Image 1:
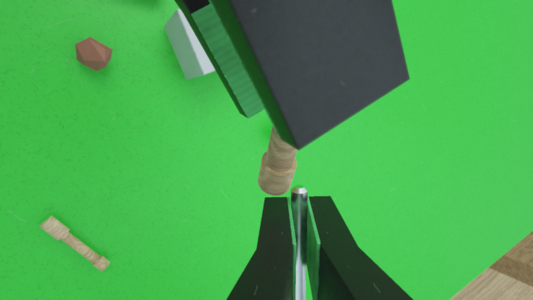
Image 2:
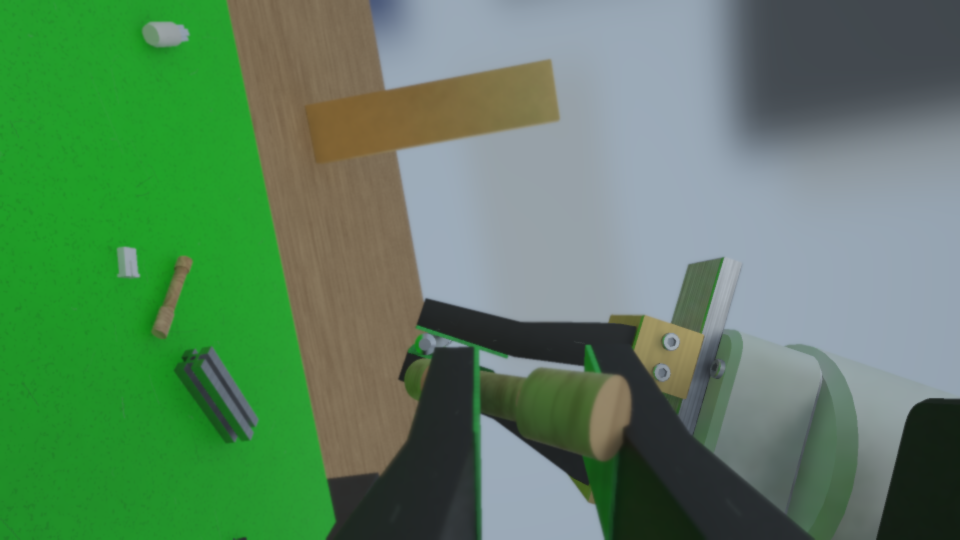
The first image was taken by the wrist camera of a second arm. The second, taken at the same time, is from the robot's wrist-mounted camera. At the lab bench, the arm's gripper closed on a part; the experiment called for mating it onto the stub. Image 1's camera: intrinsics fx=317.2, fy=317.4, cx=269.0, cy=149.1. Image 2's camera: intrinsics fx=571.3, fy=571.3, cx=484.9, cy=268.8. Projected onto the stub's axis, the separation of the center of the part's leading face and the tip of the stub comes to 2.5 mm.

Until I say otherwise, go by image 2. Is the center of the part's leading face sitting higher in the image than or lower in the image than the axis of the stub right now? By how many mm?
8 mm lower
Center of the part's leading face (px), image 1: x=273, y=182
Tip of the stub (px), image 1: x=299, y=186
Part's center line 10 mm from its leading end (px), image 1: x=279, y=160
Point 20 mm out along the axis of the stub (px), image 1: x=299, y=122
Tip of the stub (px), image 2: x=424, y=344
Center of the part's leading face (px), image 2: x=423, y=379
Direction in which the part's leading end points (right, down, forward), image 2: [-0.50, 0.08, 0.86]
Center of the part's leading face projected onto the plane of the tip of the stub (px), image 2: x=424, y=378
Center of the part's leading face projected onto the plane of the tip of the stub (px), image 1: x=274, y=190
